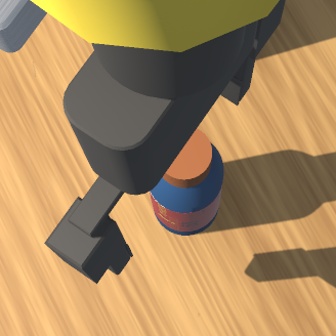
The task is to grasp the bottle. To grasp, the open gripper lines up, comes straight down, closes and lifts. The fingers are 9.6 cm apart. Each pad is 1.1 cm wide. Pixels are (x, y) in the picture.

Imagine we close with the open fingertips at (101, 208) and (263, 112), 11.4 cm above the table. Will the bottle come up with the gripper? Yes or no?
Yes
